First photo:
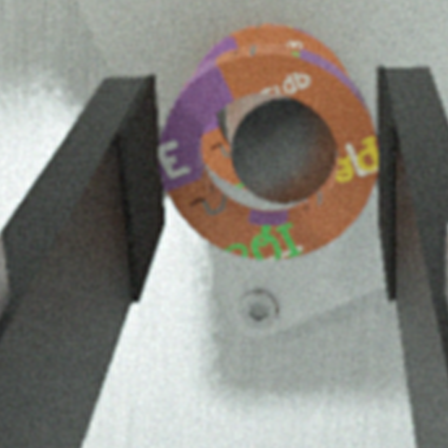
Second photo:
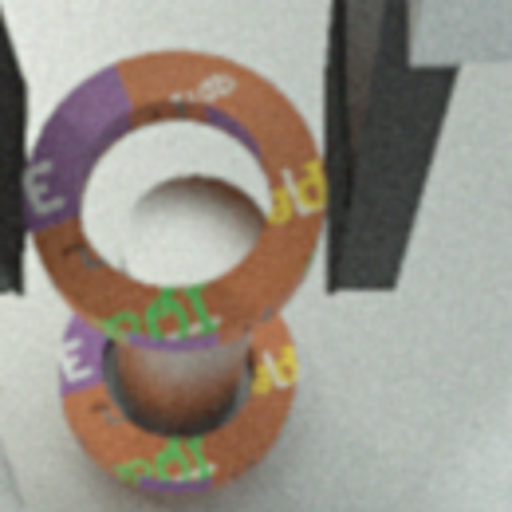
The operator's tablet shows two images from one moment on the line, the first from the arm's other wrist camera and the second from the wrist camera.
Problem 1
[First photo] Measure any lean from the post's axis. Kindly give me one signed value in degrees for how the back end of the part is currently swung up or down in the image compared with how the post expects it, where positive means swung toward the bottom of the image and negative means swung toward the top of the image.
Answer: +8°

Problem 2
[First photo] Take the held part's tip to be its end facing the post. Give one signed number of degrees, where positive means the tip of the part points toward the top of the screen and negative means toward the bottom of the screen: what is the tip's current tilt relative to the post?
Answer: 8

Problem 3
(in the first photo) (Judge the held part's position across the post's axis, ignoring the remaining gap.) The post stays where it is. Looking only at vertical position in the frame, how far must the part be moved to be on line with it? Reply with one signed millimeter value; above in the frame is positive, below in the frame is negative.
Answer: -1 mm

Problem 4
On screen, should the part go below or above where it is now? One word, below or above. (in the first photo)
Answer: below

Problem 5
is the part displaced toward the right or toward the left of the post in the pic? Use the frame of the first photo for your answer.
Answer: toward the left

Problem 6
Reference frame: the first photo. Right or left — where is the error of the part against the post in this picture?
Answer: Left

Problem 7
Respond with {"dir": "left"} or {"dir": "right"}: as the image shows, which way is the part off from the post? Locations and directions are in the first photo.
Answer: {"dir": "left"}

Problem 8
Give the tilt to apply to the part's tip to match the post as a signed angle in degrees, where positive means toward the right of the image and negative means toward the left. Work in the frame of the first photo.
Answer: -5°

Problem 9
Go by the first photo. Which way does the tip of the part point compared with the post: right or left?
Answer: Right

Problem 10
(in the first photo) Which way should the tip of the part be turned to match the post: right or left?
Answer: Left
